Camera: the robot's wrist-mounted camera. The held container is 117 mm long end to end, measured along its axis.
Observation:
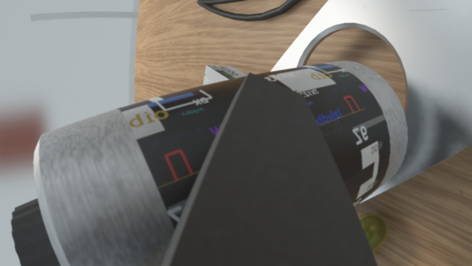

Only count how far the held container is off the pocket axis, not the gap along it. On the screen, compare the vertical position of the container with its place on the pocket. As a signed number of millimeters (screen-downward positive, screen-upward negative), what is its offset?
+14.3 mm
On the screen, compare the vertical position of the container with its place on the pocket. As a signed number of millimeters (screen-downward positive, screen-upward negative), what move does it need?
-14.3 mm
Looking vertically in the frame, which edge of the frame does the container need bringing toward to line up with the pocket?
The top edge
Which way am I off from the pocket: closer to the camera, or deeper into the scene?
Closer to the camera.
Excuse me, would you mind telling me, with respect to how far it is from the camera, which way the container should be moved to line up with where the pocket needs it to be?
Farther from the camera
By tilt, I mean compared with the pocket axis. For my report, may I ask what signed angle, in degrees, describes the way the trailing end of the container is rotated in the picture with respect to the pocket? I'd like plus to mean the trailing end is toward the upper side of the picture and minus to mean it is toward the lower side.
-12°
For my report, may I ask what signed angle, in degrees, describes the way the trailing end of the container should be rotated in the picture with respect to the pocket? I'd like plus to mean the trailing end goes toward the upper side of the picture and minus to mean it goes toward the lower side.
+12°
